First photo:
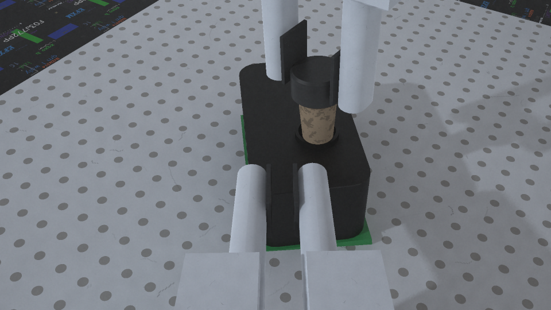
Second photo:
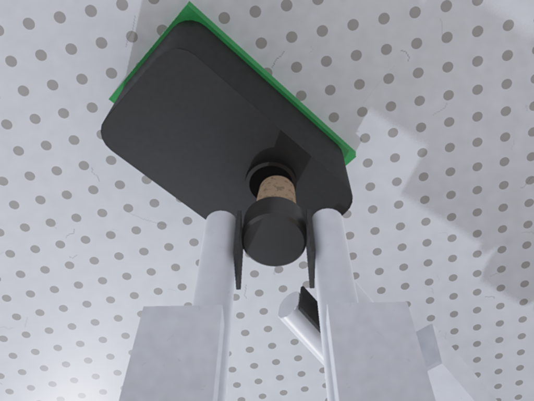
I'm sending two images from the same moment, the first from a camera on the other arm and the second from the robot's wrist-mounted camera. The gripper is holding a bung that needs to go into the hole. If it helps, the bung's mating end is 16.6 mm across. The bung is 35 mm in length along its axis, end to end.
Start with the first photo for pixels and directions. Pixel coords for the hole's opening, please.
(317, 129)

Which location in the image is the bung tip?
(317, 134)

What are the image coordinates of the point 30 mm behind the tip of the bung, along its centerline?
(317, 79)

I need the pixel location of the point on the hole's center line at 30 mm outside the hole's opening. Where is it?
(318, 77)

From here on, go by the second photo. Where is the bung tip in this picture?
(277, 190)

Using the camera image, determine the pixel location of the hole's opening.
(270, 184)

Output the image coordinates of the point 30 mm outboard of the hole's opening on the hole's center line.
(271, 228)

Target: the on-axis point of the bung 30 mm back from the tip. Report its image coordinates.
(274, 233)

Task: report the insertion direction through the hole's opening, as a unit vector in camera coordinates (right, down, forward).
[0.00, -0.54, 0.84]

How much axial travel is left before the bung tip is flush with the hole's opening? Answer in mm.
0 mm

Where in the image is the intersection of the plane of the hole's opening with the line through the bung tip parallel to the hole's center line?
(276, 190)

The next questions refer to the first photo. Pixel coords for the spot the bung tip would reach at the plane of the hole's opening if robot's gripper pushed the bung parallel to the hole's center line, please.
(317, 135)

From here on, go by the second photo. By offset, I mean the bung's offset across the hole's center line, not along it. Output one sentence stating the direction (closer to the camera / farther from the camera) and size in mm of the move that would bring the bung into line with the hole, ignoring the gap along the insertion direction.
Move it 3 mm closer to the camera.

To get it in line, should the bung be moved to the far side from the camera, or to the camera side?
To the camera side, 3 mm.

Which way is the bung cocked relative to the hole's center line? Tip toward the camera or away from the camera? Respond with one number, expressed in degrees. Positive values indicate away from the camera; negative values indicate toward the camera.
1

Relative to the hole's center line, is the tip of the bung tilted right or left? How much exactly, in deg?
right, 2 degrees

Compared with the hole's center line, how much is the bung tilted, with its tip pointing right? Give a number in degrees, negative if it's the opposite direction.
2

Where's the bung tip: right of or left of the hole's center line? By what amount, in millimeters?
right, 2 mm

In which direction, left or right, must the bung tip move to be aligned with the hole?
left
